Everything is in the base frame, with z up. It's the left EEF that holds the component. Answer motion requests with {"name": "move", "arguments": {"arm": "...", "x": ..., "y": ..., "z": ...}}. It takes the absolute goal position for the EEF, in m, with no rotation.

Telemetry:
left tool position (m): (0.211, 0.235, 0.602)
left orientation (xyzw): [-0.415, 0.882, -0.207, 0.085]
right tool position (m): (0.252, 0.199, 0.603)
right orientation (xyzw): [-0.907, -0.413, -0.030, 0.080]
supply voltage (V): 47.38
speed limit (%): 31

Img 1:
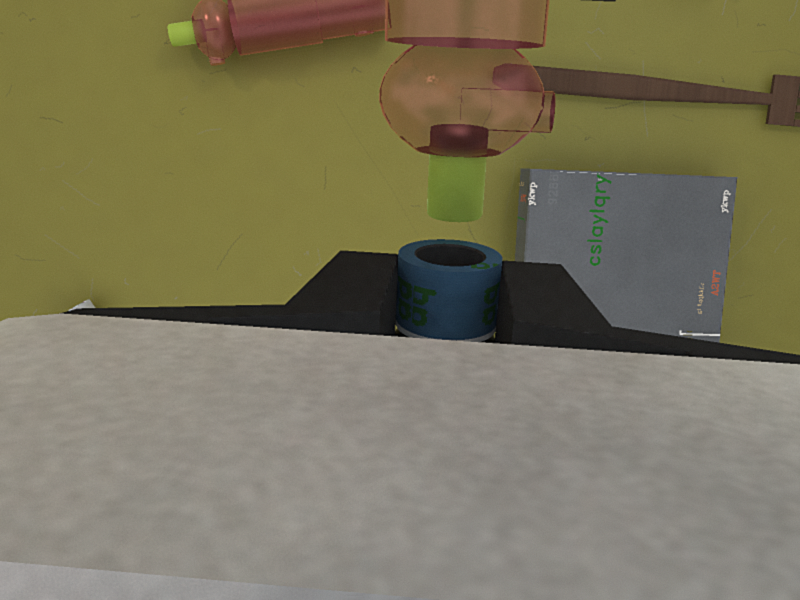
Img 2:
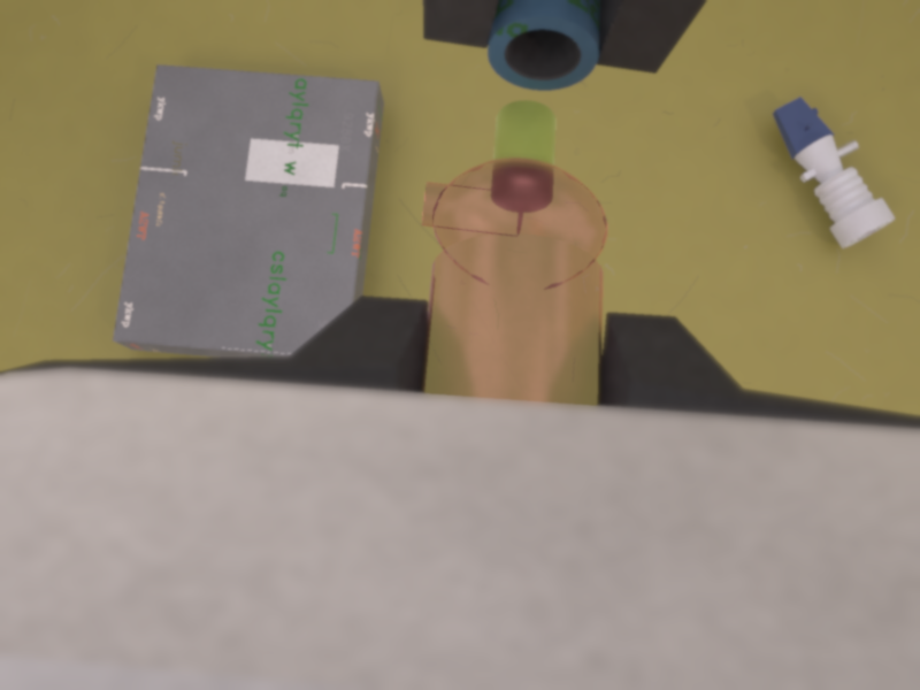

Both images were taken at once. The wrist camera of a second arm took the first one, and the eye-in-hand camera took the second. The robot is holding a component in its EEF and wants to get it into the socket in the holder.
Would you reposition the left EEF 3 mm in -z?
{"name": "move", "arguments": {"arm": "left", "x": 0.211, "y": 0.235, "z": 0.599}}
